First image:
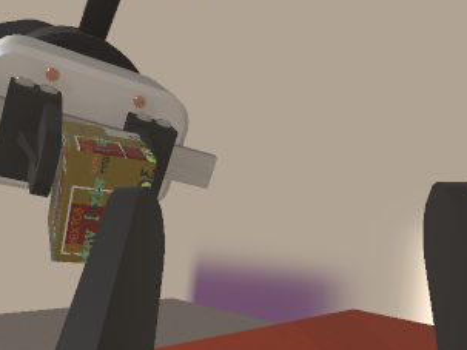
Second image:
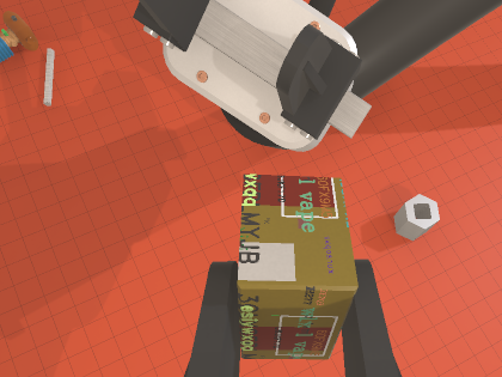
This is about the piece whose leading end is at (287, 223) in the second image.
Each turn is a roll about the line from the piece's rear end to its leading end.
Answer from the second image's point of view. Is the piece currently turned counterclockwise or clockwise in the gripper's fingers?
clockwise
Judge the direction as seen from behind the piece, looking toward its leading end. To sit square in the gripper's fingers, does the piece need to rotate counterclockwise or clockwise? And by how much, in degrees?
5° counterclockwise
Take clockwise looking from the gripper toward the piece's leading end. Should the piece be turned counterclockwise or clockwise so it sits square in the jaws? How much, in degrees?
5° counterclockwise
